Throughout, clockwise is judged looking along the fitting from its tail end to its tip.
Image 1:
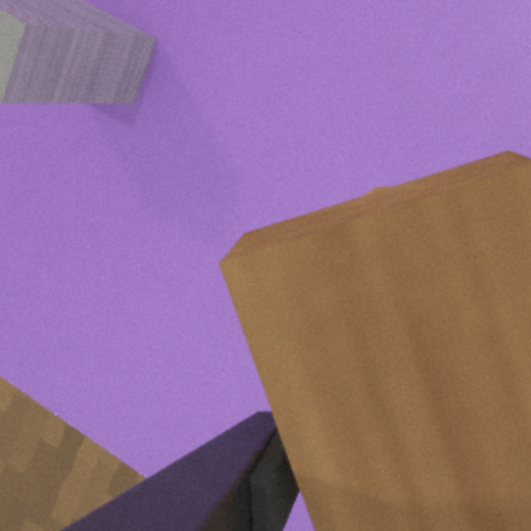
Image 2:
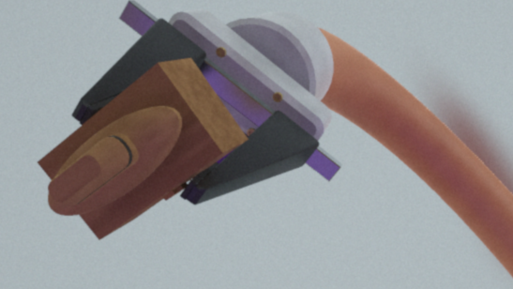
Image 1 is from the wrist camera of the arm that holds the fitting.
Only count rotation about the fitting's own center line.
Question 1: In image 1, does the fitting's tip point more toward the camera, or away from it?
away
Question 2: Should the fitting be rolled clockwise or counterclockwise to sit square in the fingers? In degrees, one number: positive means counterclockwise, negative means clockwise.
-17
